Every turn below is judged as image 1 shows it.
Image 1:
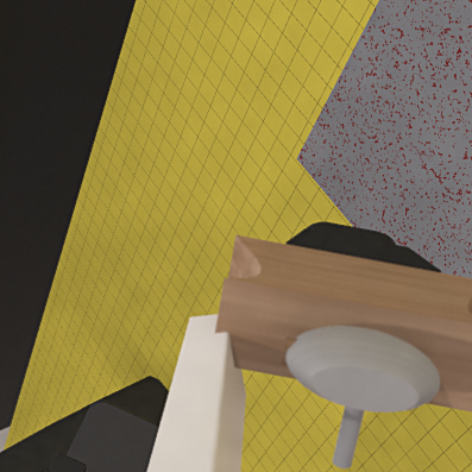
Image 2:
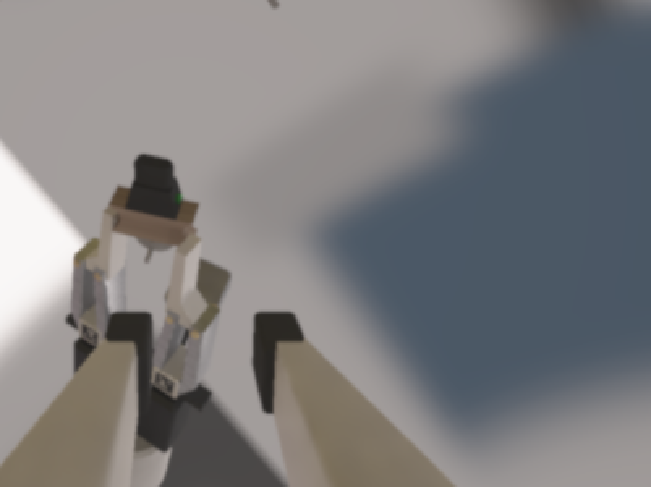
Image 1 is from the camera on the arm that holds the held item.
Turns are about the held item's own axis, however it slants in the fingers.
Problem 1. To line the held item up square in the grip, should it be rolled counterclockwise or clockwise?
Counterclockwise

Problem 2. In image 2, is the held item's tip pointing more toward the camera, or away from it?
Toward
